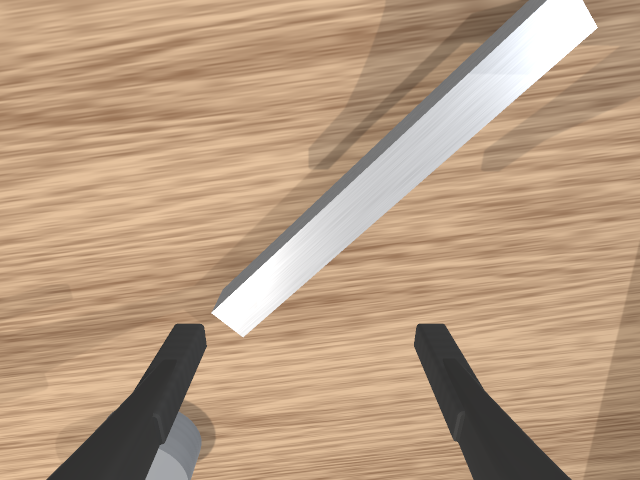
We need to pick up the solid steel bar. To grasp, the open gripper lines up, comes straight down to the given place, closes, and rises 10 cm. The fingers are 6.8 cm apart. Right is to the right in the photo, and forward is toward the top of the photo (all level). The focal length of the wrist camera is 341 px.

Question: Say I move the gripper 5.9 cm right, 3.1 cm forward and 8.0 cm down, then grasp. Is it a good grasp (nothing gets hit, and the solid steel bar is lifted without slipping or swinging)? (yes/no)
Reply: no

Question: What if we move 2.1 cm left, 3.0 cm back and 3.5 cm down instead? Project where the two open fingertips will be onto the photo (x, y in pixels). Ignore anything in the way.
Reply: (189, 343) and (340, 343)

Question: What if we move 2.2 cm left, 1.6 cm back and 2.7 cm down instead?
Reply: (176, 326) and (340, 326)

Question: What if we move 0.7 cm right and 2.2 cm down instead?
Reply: (240, 299) and (416, 299)

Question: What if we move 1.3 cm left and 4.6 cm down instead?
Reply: (207, 271) and (358, 271)

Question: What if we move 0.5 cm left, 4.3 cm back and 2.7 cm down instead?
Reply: (225, 377) and (377, 376)

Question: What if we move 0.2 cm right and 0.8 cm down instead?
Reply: (219, 321) and (415, 321)

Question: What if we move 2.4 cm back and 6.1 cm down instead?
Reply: (246, 299) and (377, 299)

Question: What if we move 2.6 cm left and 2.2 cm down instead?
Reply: (153, 300) and (331, 300)
